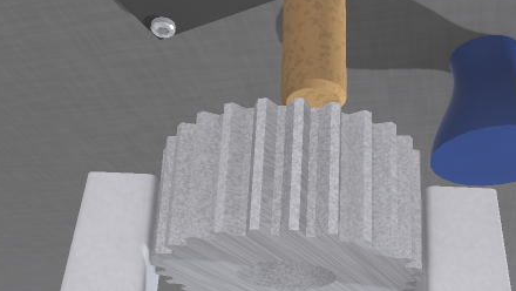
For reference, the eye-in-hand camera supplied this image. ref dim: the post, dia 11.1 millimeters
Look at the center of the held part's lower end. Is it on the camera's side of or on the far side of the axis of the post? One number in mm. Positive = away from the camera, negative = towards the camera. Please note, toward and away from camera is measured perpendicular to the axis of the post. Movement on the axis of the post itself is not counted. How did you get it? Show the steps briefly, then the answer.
Leading end at [291, 165], post at [313, 103]
Gap along the axis ≈ 16.1 mm
Pushed straight on, it lands at [293, 74]
Its miss has a component of 28.9 px towards the camera
Scale that way ≈ 3.54 px/mm
Offset = 28.9 / 3.54 = 8.2 mm
Answer: -8.2

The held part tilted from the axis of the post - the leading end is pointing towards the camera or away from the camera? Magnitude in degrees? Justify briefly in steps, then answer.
If it were straight, the held part would be seen about 62° from end-on
It's seen about 64° from end-on
Its tail end leans 64 - 62 = 2° away from the camera, so its leading end points towards the camera
Answer: 2° towards

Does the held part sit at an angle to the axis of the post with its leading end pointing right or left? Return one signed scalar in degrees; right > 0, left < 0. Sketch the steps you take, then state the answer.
Leading end at [291, 165]
10 mm back along its center line: [288, 228]
If it were straight, that would be at [289, 228]
The difference has a component of 1.4 px left
At about 6.97 px/mm, that's 1.4 / 6.97 = 0.2 mm
Its tail end leans asin(0.2 / 10) = 1° that way, so its leading end points right
Answer: 1
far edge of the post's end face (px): [312, 117]
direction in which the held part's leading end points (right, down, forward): [0.05, -0.95, 0.32]
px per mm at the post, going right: 5.9
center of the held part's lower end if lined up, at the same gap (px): [312, 189]
